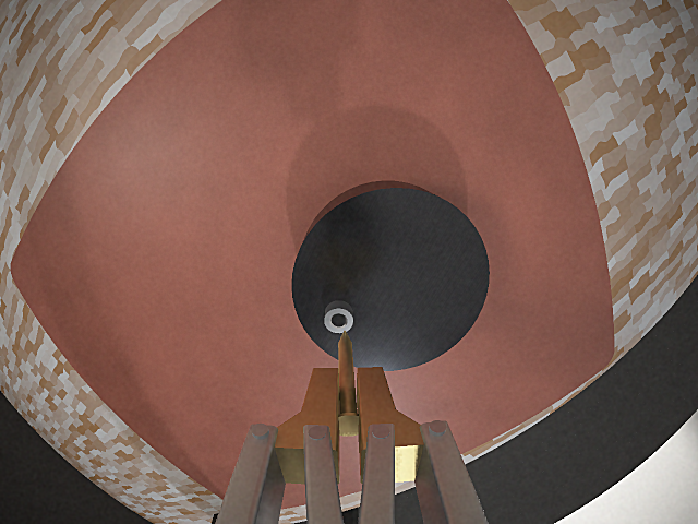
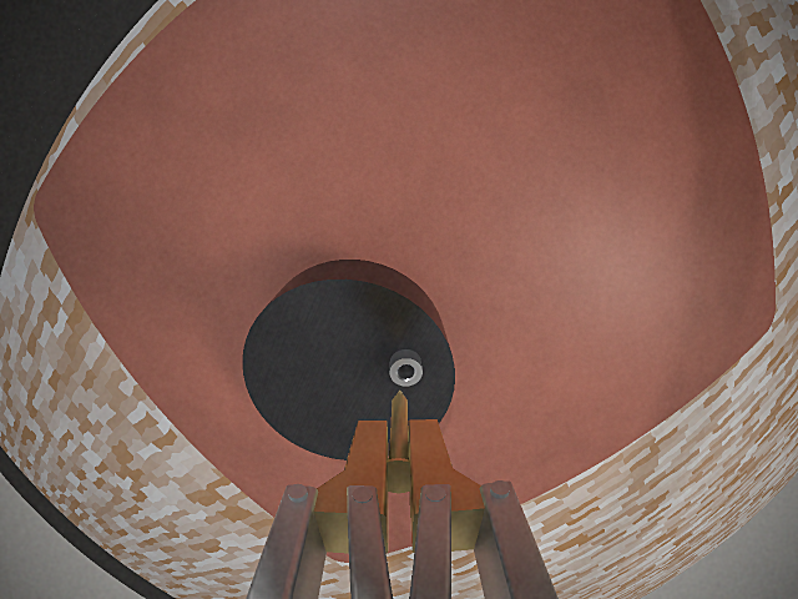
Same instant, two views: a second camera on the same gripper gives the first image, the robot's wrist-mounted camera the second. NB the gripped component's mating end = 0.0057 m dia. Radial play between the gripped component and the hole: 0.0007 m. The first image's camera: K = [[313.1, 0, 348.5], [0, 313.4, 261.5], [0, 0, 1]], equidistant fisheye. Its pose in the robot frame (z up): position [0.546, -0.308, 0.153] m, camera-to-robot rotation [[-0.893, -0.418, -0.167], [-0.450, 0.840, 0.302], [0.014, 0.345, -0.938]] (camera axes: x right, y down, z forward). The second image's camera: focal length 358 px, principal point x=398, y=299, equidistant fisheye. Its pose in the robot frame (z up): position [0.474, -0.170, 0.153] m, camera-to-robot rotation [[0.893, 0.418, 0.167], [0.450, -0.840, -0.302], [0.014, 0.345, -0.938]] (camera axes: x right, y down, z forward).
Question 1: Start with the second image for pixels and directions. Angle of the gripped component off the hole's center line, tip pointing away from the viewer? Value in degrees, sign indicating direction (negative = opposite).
+6
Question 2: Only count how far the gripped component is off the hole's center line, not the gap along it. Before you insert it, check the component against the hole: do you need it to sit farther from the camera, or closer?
Closer
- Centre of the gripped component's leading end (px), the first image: x=344, y=331
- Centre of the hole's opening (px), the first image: x=338, y=321
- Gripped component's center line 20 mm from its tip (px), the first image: x=346, y=363
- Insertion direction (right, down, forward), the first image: [-0.01, -0.35, 0.94]
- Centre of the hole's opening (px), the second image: x=406, y=372
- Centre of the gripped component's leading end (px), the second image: x=399, y=391
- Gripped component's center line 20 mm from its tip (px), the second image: x=399, y=419
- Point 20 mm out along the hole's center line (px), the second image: x=407, y=401
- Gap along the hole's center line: 11 mm
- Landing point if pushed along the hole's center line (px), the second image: x=399, y=375
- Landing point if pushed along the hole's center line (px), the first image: x=344, y=318
